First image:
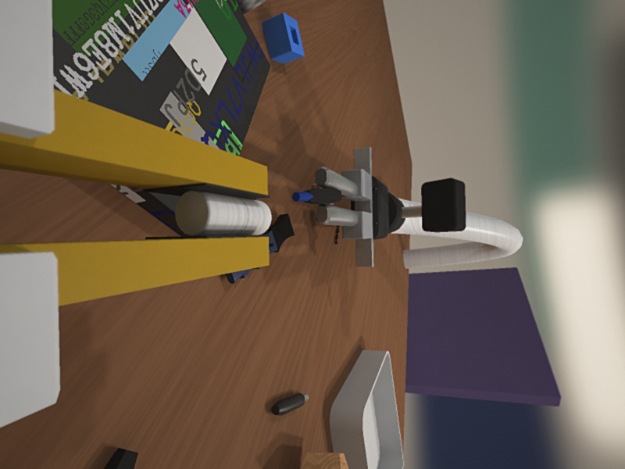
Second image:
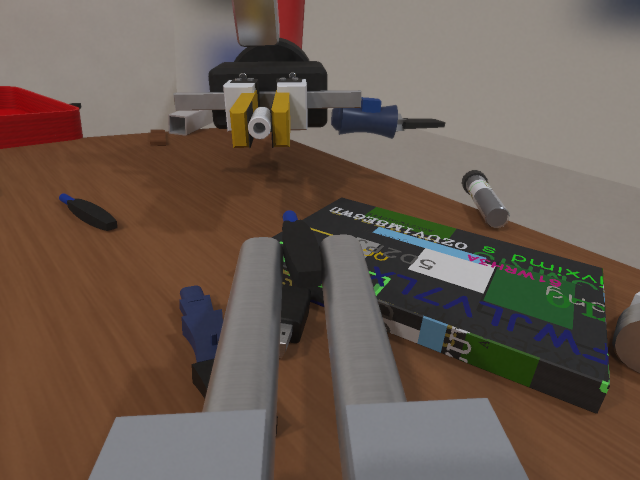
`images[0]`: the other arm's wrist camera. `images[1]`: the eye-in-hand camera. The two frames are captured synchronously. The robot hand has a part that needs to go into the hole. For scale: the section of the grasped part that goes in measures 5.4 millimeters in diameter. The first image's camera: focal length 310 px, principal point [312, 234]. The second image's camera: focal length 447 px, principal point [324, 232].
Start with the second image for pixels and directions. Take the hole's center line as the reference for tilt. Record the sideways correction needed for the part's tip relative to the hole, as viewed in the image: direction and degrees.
Right, 6°

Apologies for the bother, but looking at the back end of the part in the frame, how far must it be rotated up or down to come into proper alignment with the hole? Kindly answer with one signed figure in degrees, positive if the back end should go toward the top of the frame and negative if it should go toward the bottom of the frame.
-7°

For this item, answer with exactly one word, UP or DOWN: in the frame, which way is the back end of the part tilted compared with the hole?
UP

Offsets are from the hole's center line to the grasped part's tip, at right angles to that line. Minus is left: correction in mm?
-15 mm

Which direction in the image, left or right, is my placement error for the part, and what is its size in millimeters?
Right, 15 mm

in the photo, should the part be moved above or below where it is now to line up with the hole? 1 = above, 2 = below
1

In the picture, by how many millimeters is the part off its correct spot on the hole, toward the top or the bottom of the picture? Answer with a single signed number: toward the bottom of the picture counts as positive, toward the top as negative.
+19 mm
